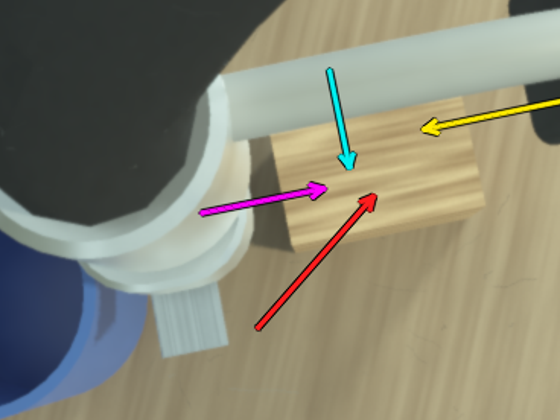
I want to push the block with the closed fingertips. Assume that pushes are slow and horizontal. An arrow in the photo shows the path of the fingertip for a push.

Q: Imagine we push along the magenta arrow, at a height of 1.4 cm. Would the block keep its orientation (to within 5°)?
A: Yes.

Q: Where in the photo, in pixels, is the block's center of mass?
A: (374, 175)

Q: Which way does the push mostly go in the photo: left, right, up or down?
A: right

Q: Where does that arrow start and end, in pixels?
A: From (202, 213) to (323, 188)
